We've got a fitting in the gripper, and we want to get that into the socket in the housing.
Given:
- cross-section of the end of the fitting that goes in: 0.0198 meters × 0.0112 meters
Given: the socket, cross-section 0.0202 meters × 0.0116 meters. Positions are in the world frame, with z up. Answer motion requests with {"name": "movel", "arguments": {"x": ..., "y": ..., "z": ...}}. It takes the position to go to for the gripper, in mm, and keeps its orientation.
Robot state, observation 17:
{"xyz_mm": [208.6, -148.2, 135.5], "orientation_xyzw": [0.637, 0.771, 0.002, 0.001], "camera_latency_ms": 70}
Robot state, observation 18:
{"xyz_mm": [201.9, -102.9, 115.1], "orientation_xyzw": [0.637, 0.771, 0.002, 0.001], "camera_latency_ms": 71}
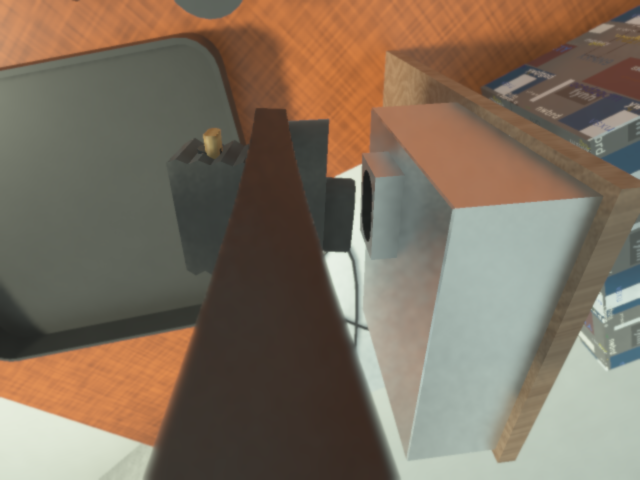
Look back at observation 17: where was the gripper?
[208.6, -148.2, 135.5]

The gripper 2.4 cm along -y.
{"name": "movel", "arguments": {"x": 201.9, "y": -126.9, "z": 115.1}}

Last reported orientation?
[0.637, 0.771, 0.002, 0.001]
